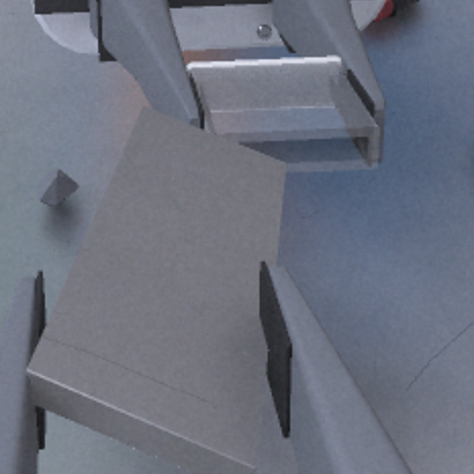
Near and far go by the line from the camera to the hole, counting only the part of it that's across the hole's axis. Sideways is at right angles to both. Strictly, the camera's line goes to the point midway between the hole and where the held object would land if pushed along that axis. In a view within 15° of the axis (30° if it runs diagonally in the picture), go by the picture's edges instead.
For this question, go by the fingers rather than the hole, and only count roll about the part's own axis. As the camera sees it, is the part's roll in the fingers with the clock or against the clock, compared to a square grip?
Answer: with the clock
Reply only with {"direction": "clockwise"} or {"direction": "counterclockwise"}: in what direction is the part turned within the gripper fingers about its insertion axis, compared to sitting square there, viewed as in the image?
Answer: {"direction": "clockwise"}
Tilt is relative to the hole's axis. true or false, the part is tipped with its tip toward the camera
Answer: false
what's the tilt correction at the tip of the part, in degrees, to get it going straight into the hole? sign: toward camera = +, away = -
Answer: +5°
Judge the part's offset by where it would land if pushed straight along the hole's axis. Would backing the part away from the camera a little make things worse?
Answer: No
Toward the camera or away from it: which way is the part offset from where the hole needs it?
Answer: Toward
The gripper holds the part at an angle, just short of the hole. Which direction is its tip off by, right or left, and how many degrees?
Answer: Right, 12 degrees
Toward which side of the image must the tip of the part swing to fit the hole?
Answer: Left
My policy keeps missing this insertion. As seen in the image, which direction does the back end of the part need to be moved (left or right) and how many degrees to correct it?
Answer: Right, 12 degrees
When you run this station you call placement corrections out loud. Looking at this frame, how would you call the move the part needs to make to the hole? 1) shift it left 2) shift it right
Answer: 2
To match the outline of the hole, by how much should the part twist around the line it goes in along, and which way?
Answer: Anticlockwise, 21°.
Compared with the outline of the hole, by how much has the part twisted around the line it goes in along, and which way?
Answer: Clockwise, 21°.
